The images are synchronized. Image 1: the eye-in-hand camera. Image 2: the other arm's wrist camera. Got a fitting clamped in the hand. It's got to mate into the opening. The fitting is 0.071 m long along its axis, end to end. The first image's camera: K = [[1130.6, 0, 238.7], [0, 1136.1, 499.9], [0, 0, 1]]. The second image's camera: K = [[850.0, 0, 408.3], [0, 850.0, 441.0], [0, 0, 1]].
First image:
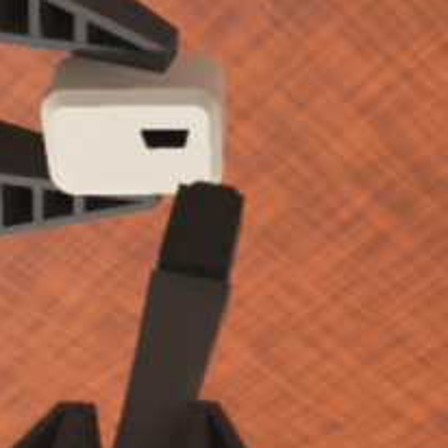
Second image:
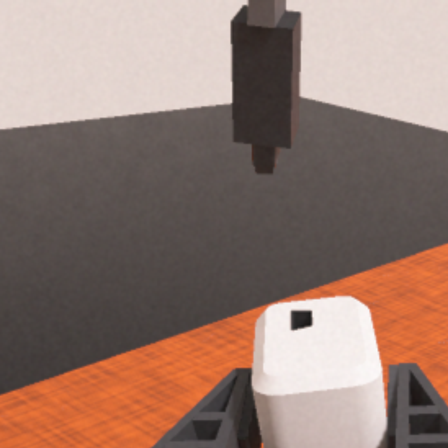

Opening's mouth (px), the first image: (165, 138)
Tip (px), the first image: (215, 189)
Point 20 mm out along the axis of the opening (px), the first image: (155, 199)
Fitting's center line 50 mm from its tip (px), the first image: (148, 445)
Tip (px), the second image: (266, 167)
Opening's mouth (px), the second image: (301, 318)
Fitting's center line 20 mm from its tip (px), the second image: (267, 25)
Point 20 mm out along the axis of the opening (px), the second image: (282, 191)
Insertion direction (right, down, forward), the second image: [0.07, 0.84, 0.54]
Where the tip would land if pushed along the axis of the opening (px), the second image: (287, 297)
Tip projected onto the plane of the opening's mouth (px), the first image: (221, 125)
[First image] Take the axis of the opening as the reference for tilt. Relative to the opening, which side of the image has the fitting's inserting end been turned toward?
Right
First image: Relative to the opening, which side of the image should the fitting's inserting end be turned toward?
Left
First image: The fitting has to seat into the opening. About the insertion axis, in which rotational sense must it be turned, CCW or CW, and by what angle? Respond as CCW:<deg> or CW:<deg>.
CCW:8
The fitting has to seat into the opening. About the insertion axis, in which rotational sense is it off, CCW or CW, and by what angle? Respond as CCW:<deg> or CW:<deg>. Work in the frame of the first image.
CW:8
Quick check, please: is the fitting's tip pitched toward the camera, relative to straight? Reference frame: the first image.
Yes
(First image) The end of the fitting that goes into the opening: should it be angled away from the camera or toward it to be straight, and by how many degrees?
Away from the camera, 10°
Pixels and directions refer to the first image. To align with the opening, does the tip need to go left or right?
Left
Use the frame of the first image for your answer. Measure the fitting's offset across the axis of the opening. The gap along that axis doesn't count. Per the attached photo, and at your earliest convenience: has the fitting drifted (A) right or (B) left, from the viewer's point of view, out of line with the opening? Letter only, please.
A
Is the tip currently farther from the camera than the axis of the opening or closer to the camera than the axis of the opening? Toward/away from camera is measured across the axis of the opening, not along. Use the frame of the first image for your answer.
Closer
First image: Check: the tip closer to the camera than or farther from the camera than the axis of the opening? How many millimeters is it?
Closer, 3.8 mm
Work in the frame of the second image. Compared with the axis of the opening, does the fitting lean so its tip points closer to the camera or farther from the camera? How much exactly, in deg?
Farther, 8°
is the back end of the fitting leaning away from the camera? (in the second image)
no
